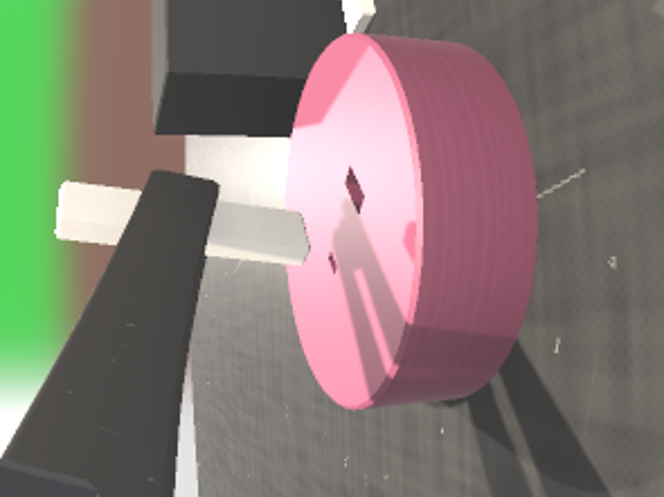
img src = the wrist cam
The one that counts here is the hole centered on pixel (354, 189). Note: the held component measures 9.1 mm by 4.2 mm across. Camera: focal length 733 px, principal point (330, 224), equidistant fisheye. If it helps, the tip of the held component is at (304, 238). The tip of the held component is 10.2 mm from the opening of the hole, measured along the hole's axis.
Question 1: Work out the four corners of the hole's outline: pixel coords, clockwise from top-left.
(350, 164), (364, 196), (358, 215), (344, 183)

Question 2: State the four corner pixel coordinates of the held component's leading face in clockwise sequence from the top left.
(302, 217), (310, 248), (305, 260), (297, 229)

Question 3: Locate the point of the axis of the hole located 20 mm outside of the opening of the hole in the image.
(245, 188)

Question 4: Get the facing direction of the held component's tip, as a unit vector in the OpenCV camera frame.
[0.92, 0.12, 0.37]

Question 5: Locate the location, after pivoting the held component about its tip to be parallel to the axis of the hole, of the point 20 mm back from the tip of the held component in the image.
(188, 239)

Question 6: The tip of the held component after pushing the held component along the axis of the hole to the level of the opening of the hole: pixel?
(359, 238)

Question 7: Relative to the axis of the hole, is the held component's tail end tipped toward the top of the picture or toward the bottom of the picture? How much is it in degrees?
7° up

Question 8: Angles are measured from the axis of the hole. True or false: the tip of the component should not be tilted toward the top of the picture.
False

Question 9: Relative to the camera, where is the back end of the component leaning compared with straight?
Toward the camera

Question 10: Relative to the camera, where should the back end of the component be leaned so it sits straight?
Away from the camera
